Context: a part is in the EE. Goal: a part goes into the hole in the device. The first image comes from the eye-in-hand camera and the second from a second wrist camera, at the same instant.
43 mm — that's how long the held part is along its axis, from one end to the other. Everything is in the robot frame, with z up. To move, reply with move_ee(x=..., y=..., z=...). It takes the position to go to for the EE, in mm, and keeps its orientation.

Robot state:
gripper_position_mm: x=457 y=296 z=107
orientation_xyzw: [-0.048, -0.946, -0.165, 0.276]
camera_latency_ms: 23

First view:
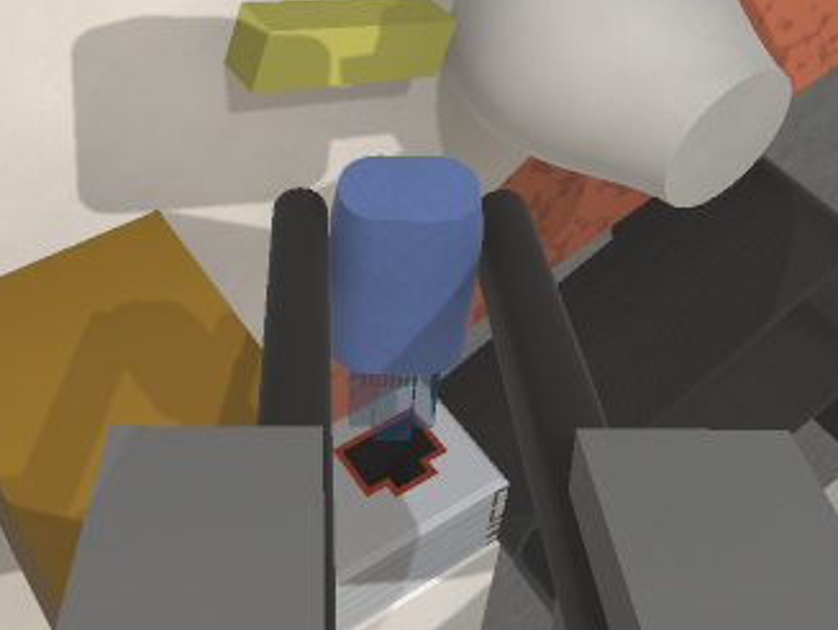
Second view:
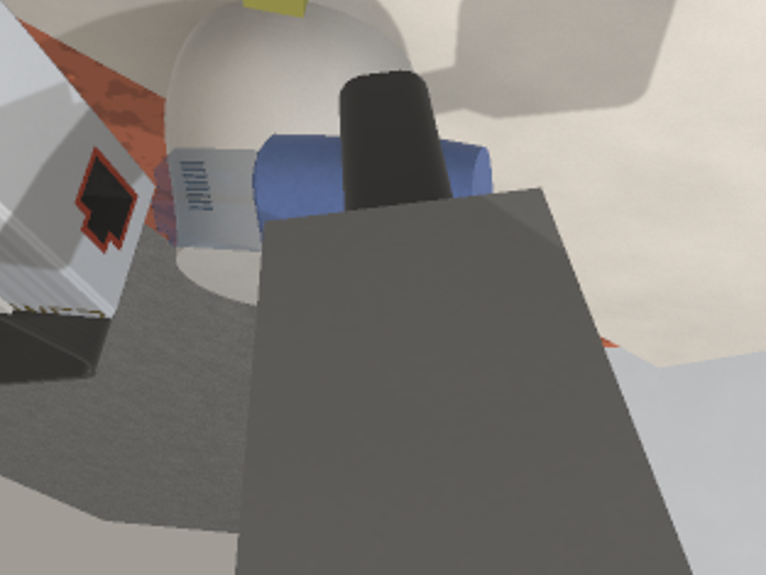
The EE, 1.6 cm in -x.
move_ee(x=441, y=296, z=107)
